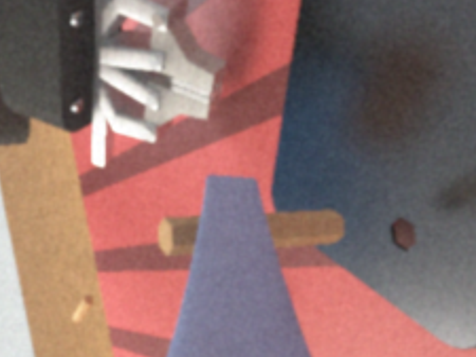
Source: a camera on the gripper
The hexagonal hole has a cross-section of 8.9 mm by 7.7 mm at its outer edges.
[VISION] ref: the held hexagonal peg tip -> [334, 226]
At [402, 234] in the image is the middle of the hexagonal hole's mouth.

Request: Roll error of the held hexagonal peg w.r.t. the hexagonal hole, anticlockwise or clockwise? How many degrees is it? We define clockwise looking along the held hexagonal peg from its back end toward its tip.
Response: 0°

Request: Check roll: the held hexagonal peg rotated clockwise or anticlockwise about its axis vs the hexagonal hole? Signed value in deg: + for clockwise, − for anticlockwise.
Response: 0

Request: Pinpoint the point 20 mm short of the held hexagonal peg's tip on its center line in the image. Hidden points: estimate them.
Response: [263, 230]

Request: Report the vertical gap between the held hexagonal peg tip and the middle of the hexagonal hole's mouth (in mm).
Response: 19.9 mm

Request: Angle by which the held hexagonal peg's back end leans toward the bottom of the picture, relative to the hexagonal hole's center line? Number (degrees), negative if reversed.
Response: -7

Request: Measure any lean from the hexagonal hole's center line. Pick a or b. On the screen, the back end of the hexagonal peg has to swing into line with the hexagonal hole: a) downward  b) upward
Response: a

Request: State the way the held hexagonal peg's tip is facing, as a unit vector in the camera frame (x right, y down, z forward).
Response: [0.87, -0.06, 0.50]

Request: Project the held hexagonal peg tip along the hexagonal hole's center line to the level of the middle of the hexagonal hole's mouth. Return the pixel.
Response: [393, 213]

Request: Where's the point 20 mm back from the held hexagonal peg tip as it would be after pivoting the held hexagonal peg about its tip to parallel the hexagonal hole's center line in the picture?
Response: [265, 242]

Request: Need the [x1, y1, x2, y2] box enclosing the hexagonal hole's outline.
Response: [390, 217, 416, 250]

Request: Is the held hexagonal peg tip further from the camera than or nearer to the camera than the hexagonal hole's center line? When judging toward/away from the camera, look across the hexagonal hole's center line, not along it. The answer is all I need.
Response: Further

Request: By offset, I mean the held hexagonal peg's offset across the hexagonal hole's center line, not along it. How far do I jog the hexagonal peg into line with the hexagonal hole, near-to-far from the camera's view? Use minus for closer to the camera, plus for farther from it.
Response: -1.1 mm

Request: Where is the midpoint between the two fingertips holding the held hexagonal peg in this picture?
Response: [226, 226]
